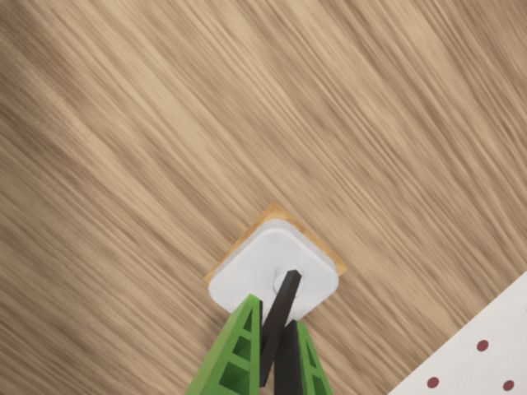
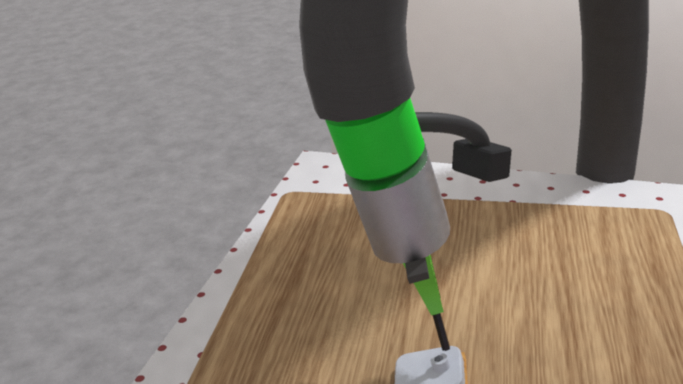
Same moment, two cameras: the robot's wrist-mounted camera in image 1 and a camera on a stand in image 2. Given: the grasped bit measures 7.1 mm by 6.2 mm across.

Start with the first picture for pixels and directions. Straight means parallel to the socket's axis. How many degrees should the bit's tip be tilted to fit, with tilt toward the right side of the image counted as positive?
-10.6°

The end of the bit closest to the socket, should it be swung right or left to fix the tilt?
It should be swung left.

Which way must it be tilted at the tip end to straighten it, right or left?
left

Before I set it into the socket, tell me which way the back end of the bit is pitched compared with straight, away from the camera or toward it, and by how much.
Toward the camera by 10.5°

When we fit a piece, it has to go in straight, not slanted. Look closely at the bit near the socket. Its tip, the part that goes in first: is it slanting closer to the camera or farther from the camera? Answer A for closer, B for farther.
B

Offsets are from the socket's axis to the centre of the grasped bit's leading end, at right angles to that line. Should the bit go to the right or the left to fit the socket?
It should go to the left.

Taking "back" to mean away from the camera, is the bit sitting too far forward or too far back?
too far forward

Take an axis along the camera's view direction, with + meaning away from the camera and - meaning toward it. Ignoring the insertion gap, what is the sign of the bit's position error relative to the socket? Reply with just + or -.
-
